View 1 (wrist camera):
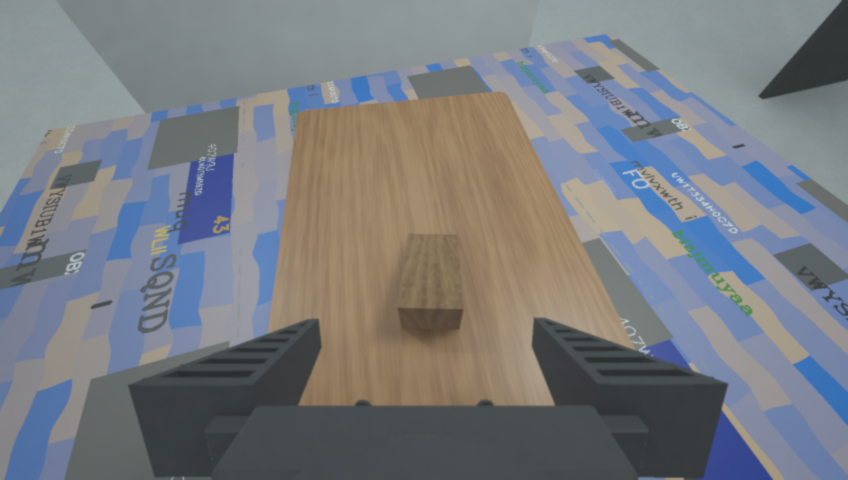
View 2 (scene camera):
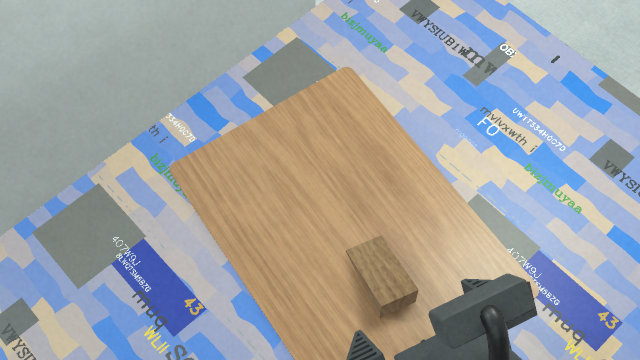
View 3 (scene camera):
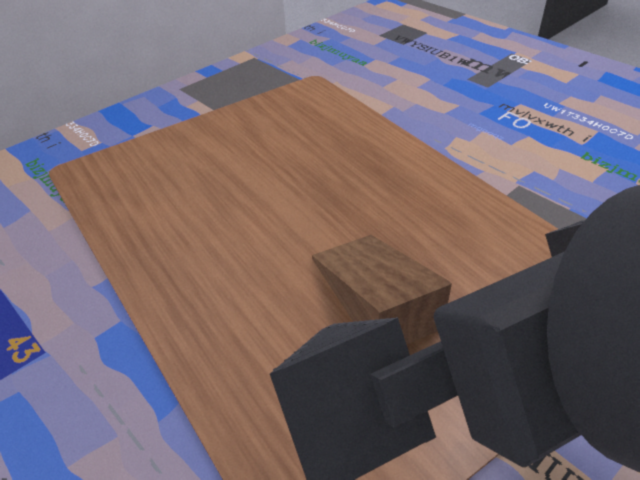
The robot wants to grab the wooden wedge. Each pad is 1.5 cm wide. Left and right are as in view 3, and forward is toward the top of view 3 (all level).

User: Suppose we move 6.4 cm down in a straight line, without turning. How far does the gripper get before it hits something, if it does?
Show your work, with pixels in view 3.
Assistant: Path of the gripper's tip: (452, 293) to (434, 384)
Height above the table: 6.2 cm to -0.2 cm
After 5.7 cm, a finger hits the table at (346, 437).
Answer: About 5.7 cm
